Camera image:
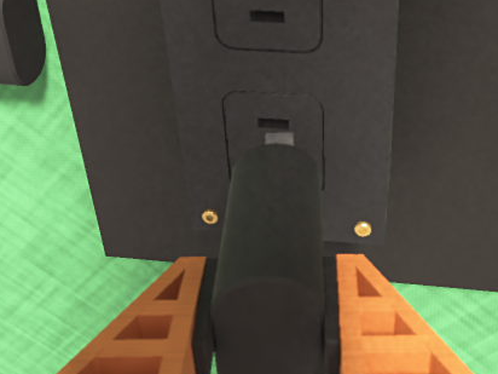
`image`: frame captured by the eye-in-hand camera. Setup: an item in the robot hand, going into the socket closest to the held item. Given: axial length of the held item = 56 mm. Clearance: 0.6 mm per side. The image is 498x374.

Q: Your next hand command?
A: Tilt the item's tail end 8° left and 4° farther from the camera, pivoting on its tip. Move the item 2 mm left and 1 mm closer to the camera. Then guide it straight in.
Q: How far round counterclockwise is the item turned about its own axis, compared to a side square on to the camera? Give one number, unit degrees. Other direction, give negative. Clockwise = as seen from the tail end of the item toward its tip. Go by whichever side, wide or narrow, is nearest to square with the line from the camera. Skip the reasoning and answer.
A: 5
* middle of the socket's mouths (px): (274,145)
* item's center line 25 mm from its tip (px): (276,227)
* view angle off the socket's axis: 37°
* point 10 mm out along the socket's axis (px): (266,171)
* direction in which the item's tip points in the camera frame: [-0.01, -0.51, 0.86]
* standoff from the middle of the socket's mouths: 2 mm
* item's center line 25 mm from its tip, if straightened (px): (259,228)
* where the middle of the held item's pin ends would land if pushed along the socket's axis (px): (282,152)
